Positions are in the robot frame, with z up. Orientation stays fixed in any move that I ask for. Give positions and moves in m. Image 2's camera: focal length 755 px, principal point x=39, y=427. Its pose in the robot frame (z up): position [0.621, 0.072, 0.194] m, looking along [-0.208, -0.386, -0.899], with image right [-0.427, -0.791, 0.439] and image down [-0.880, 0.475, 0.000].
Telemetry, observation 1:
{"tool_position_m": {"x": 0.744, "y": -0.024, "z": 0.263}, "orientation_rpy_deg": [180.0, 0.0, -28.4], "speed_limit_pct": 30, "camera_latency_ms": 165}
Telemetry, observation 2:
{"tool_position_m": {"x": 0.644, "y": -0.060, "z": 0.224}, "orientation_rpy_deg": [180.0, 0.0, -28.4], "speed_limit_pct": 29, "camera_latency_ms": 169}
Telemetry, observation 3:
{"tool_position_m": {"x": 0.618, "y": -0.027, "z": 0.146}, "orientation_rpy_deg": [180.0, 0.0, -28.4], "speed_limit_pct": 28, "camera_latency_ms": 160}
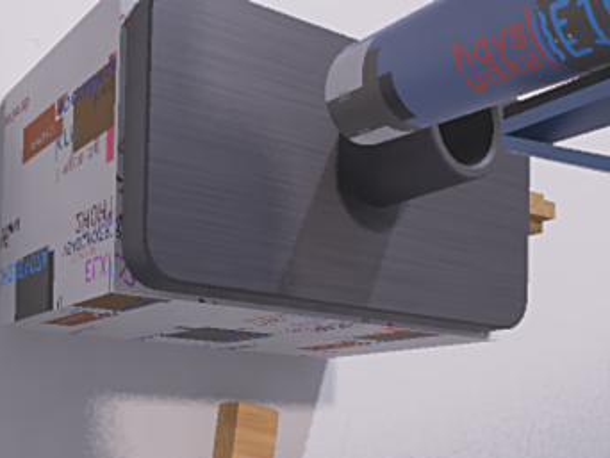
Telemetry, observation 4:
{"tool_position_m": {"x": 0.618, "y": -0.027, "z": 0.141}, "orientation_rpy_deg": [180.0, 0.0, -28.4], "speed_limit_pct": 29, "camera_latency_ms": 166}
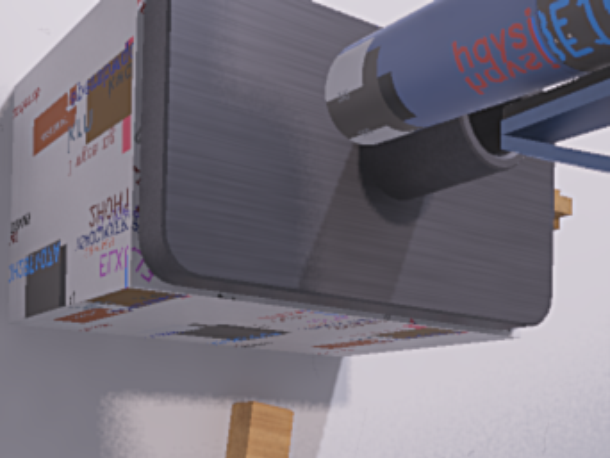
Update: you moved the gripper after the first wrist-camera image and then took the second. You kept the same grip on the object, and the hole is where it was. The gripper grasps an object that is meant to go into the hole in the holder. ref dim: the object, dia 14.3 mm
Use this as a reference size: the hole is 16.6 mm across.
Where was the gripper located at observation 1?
{"x": 0.744, "y": -0.024, "z": 0.263}
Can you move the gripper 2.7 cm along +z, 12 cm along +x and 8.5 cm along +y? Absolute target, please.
{"x": 0.738, "y": 0.058, "z": 0.168}
